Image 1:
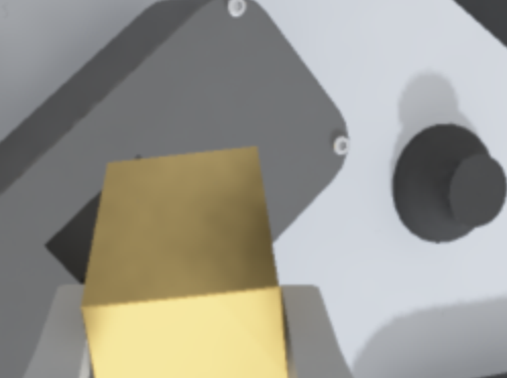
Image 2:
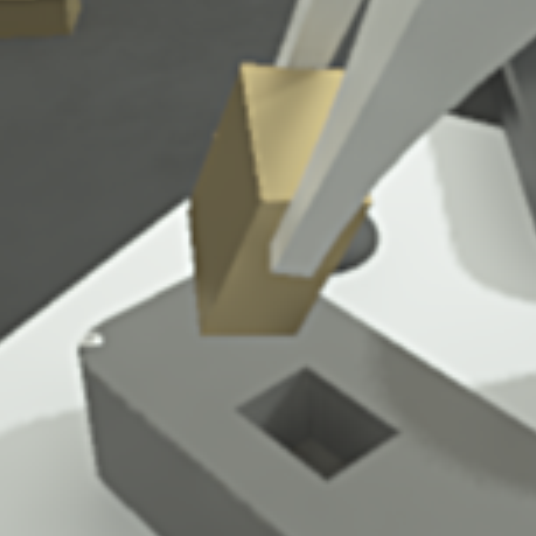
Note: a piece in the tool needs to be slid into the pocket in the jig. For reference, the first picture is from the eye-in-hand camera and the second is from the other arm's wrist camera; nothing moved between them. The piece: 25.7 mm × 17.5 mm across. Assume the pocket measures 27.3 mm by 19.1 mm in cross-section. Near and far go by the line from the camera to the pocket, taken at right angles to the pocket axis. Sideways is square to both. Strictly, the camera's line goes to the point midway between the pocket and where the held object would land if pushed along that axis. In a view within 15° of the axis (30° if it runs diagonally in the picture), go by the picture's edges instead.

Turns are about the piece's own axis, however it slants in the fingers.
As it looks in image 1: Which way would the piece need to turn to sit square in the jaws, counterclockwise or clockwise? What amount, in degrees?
7° clockwise

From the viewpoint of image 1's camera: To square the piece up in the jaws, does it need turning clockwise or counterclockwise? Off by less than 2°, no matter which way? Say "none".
Clockwise

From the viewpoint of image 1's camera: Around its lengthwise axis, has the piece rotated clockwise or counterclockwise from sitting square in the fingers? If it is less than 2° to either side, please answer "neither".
Counterclockwise

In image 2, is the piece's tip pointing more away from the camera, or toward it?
Away
